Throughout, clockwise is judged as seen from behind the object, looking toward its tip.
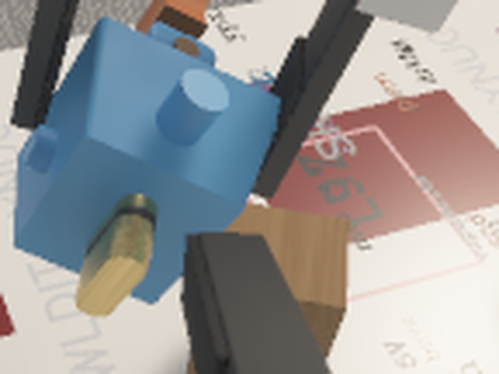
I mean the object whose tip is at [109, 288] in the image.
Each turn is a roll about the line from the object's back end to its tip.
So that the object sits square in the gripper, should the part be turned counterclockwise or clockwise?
clockwise
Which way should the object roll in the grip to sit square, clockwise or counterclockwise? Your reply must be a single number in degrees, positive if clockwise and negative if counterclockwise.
11
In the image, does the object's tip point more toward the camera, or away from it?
toward
